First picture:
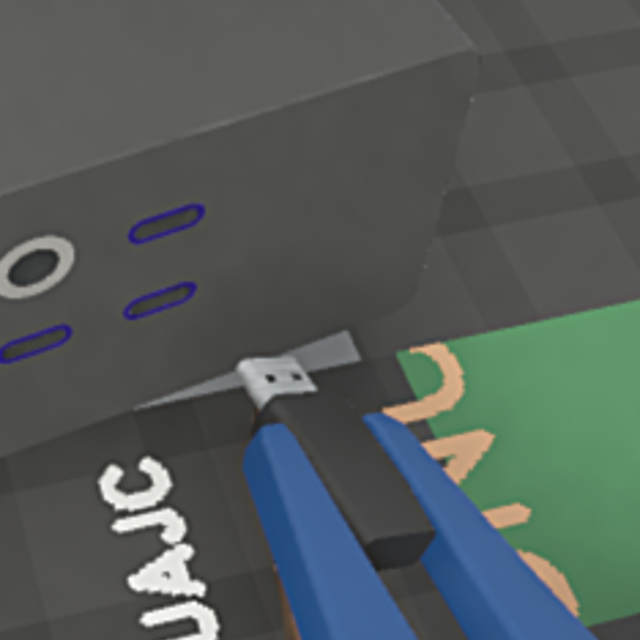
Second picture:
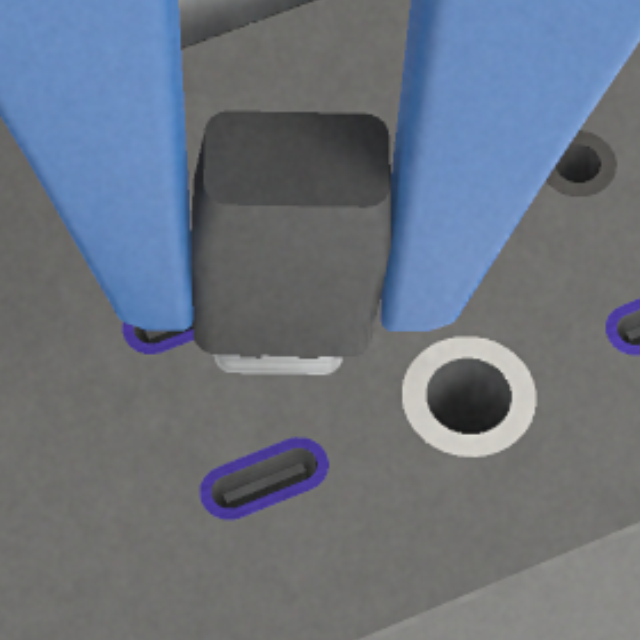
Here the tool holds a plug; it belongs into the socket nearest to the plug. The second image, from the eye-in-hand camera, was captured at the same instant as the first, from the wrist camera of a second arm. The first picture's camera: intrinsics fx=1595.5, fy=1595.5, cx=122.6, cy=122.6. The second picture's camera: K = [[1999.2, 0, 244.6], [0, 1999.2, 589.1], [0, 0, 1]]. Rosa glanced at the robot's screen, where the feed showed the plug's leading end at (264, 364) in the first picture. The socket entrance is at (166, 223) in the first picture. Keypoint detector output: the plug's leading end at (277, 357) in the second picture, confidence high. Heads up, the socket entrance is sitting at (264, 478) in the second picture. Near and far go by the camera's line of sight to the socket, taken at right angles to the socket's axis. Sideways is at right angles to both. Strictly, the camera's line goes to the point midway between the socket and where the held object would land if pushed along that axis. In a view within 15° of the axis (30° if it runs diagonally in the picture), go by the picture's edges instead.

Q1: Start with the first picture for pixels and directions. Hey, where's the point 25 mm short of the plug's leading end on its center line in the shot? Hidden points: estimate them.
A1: (385, 540)
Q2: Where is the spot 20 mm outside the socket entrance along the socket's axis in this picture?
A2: (241, 349)
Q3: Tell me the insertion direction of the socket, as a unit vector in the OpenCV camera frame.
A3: [-0.41, -0.67, 0.61]
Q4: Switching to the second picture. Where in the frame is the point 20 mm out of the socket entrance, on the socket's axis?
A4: (265, 354)
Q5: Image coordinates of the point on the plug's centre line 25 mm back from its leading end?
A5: (295, 172)
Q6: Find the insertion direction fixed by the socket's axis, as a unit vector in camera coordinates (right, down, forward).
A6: [0.01, 0.36, 0.93]
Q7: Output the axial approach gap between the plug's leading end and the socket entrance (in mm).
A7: 24 mm
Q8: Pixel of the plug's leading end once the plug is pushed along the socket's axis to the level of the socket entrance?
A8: (274, 508)
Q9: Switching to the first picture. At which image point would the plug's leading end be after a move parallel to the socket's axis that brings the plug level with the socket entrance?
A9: (170, 208)
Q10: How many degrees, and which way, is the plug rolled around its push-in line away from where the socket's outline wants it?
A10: 24° clockwise.
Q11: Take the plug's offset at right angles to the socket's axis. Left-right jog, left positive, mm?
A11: 1 mm
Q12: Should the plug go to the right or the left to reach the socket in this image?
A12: The left
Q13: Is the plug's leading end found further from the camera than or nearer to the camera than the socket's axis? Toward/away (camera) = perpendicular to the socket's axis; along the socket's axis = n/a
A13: nearer
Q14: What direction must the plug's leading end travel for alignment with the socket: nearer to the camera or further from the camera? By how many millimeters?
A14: further, 2 mm
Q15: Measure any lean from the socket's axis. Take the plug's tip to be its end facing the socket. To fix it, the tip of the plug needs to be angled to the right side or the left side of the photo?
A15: It needs to be angled to the right side.
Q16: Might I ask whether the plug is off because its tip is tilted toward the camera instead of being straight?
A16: No
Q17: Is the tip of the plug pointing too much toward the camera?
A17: No
